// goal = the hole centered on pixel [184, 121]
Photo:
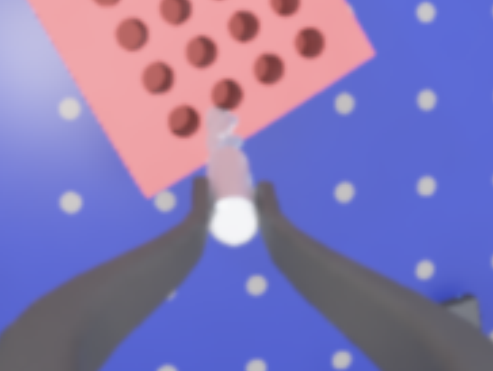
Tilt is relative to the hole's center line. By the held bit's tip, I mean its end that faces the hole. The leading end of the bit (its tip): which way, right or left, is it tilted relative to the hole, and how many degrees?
Right, 10°

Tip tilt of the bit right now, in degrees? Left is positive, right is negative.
-10°

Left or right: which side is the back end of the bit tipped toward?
Left

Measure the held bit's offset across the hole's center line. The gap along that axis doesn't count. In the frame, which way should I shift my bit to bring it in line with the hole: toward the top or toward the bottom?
bottom

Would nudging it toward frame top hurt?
Yes

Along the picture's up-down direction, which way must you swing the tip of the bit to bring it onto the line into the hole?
Downward

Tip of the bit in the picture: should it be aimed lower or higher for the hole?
lower

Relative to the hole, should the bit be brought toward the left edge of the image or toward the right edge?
It should be brought toward the left edge.

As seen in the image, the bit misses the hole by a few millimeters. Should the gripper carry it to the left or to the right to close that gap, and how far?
To the left, 8.1 mm

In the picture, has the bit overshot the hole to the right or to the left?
It has overshot to the right.
